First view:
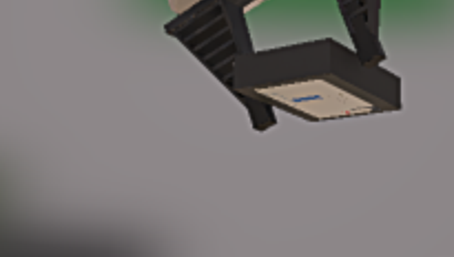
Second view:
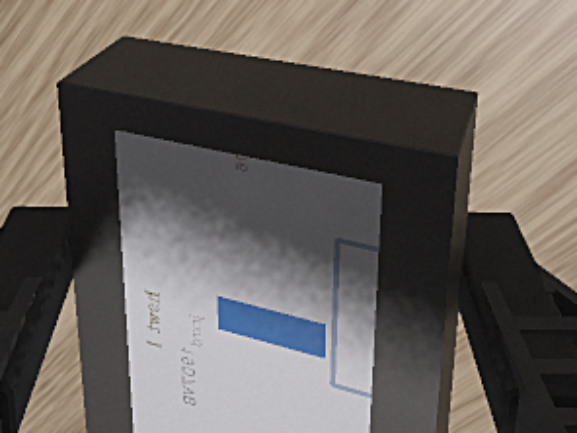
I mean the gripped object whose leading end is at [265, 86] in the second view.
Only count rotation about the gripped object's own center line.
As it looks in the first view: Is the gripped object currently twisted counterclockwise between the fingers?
No
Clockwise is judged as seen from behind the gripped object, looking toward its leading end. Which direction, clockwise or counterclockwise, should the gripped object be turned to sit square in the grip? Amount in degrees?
Clockwise, 21°
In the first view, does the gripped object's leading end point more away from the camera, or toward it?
Toward
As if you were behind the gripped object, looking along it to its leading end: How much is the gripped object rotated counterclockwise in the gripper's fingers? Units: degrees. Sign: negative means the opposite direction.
21
